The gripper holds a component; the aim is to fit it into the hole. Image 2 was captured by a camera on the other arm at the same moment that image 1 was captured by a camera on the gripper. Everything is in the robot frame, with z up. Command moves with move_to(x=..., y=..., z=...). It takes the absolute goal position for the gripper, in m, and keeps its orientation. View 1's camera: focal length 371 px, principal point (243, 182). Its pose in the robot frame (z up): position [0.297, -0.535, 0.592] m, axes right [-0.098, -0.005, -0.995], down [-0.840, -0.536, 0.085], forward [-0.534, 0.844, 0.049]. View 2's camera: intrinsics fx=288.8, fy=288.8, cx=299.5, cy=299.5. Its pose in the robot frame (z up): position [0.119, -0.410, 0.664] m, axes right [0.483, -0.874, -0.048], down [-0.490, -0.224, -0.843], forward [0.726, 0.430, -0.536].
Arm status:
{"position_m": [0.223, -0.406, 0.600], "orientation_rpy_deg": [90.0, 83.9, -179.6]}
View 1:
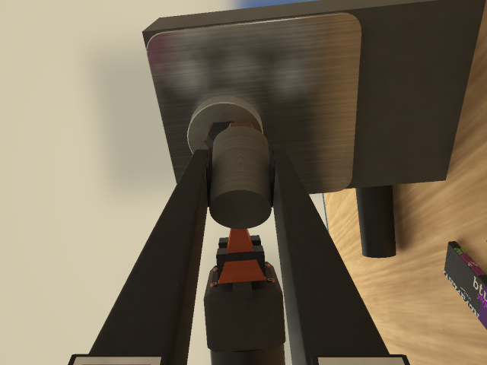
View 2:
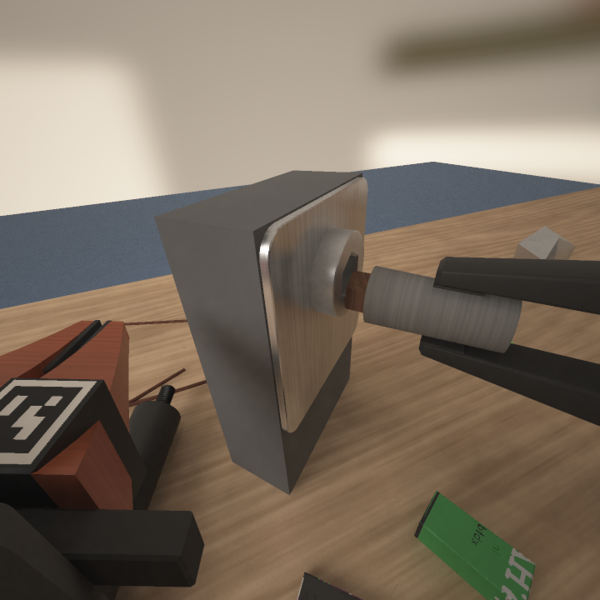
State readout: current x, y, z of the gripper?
[0.223, -0.406, 0.600]
